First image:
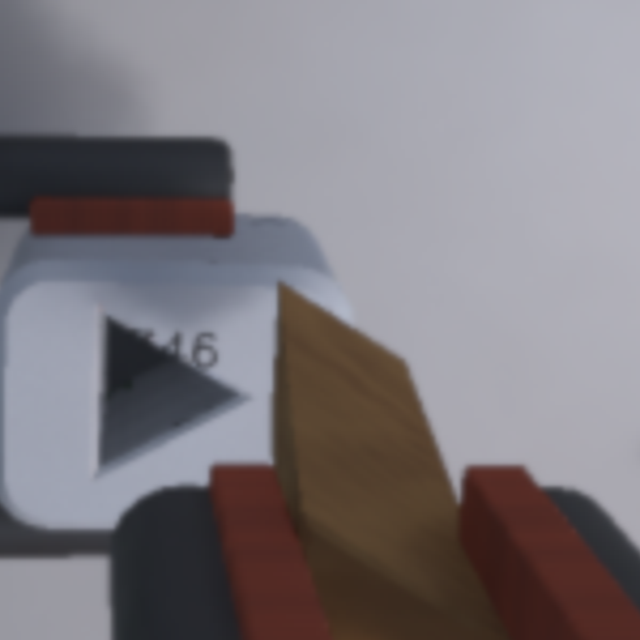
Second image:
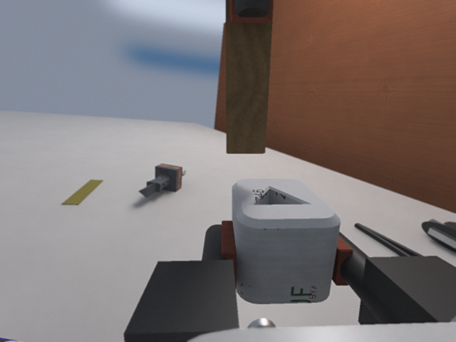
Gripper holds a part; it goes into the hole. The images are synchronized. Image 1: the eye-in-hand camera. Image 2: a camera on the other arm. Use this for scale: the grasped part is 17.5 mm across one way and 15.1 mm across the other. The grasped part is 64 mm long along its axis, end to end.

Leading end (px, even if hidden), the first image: (317, 353)
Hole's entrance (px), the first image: (146, 394)
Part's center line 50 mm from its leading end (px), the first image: (352, 549)
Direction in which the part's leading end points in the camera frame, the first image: [0.05, -0.15, 0.99]
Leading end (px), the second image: (244, 151)
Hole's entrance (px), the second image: (275, 197)
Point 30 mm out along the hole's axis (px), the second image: (280, 121)
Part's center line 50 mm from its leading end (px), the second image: (247, 27)
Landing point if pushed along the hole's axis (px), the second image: (244, 181)
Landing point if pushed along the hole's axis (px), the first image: (303, 316)
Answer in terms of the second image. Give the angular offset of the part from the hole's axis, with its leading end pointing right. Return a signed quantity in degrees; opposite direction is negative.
0
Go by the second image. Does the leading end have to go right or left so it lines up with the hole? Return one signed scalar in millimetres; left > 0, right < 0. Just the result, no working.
-14
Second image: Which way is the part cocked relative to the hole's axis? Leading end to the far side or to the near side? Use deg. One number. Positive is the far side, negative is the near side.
4
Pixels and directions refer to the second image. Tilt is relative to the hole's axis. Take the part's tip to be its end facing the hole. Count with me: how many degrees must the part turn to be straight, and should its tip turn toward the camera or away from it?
4 degrees, toward the camera.
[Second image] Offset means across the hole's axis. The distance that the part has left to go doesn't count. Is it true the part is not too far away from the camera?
No
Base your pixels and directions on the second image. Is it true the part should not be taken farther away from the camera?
Yes
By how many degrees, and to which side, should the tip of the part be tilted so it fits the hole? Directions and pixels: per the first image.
3° to the left
